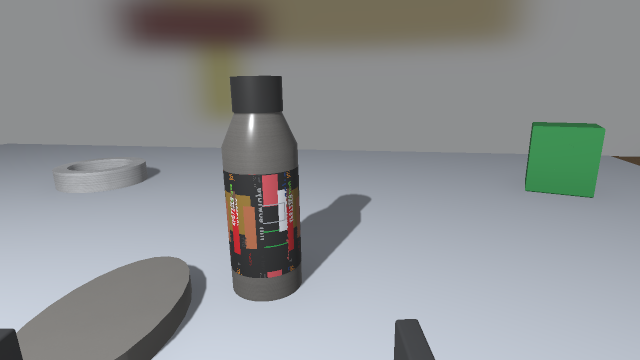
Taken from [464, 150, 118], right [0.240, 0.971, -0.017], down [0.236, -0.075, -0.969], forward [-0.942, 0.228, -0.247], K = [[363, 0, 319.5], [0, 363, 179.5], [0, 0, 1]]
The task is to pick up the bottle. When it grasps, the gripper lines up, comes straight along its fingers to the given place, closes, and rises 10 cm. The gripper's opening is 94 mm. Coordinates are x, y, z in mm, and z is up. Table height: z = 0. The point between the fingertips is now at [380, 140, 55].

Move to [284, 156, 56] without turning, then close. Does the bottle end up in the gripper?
No
